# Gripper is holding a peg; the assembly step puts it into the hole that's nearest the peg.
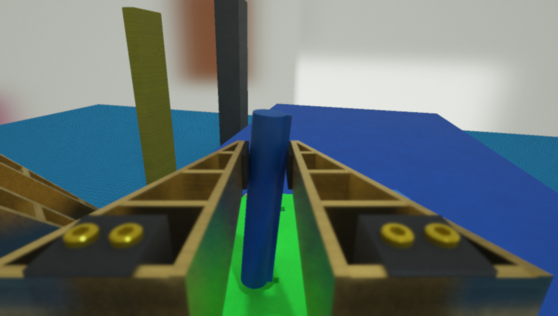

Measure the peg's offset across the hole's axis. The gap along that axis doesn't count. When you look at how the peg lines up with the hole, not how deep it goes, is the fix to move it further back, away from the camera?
Yes
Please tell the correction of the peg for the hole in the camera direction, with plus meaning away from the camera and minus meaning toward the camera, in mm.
+6.7 mm
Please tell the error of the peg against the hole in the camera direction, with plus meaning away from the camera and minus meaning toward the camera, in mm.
-6.7 mm
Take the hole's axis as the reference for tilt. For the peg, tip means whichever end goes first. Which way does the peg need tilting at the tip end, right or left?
Right
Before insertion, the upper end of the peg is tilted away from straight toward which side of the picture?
Right
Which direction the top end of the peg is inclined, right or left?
It is inclined to the right.
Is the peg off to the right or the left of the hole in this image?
The left
